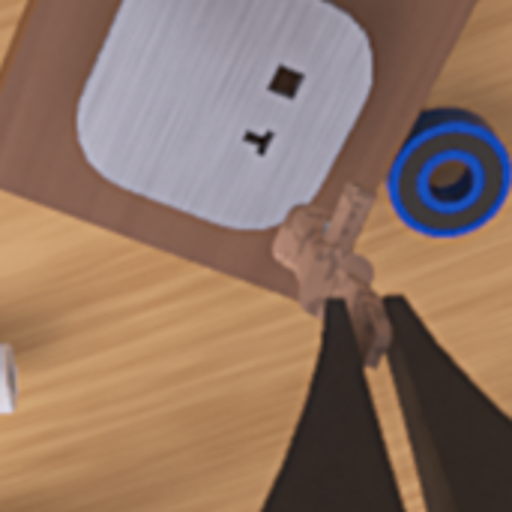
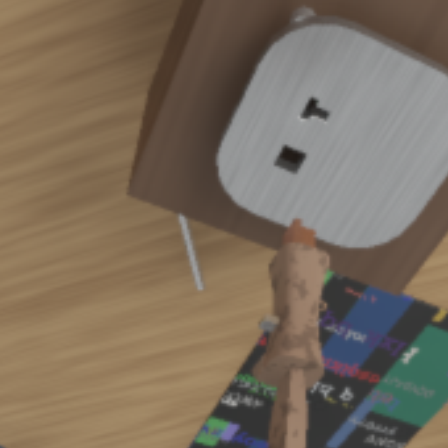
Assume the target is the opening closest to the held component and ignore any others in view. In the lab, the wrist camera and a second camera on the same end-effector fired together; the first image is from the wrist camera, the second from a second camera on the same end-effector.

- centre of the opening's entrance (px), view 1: x=257, y=140
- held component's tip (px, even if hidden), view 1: x=298, y=223
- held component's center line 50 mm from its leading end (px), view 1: x=370, y=342
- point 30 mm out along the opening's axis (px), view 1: x=272, y=217
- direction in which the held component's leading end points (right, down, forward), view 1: [-0.05, -0.24, 0.97]
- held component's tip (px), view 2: x=301, y=229
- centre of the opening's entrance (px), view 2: x=316, y=112
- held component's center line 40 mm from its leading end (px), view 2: x=286, y=434
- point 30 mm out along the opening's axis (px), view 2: x=321, y=202
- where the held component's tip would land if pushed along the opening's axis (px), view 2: x=299, y=119
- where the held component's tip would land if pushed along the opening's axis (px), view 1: x=276, y=131
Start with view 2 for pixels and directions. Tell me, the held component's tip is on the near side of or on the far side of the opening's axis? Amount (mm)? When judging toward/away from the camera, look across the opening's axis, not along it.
far side, 1 mm
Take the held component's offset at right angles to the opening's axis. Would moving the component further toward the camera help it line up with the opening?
Yes
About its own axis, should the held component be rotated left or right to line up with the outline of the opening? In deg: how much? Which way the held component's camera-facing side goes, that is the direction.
Unclear from this view: somewhere between 24° left and 6° right. A closer look or another angle would help.
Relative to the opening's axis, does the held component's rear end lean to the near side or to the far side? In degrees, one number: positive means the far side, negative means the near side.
11
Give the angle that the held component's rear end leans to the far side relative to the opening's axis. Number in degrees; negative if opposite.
11
